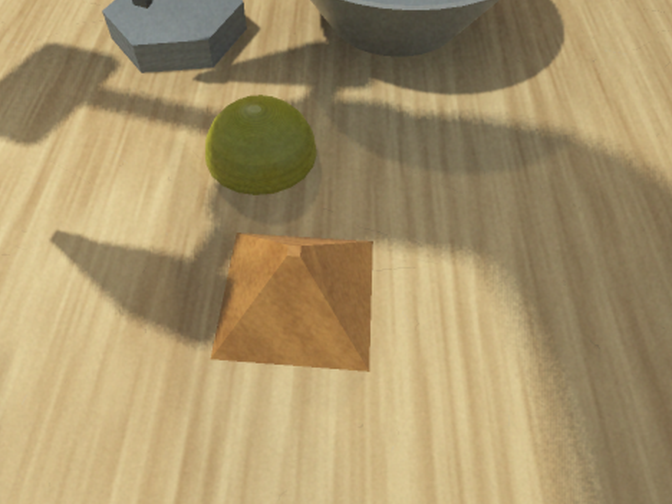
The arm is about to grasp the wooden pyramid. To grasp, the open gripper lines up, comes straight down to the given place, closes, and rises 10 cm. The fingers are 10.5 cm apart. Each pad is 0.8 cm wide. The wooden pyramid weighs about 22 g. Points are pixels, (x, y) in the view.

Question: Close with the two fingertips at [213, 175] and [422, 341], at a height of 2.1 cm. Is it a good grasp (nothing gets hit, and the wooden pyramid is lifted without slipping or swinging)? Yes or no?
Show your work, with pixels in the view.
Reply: Way in: clear.
The fingers overlap it by 0.8 cm from their tips.
They meet a corner or a slope.
That's too steep for friction to hold.
Answer: No
